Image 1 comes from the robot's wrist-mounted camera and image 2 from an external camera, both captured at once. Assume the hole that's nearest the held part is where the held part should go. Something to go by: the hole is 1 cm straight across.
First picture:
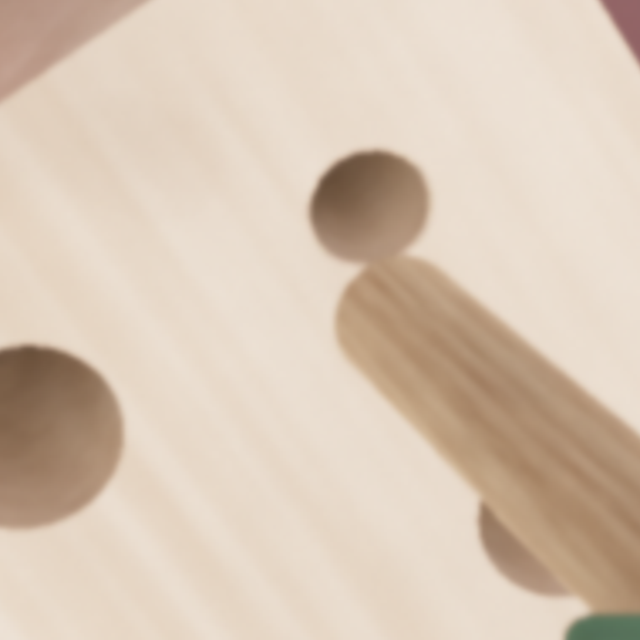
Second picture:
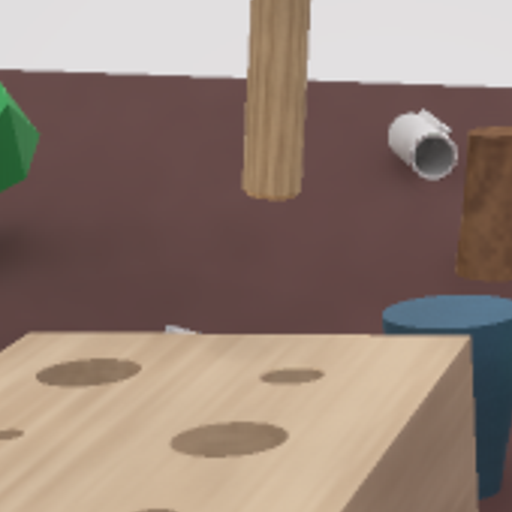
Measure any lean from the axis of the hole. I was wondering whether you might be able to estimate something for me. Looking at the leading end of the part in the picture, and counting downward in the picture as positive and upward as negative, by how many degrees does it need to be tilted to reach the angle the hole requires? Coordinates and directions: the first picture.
-5°
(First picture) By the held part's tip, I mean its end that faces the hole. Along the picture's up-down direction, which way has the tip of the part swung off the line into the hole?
Downward
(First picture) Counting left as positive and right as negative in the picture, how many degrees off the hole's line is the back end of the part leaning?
-4°
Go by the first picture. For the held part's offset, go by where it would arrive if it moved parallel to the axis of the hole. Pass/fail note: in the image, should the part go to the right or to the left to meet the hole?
To the right
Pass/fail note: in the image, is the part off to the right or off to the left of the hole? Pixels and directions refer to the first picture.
Off to the left
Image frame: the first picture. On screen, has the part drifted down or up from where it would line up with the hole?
Up
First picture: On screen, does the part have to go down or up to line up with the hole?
Down
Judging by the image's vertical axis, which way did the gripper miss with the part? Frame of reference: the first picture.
Up
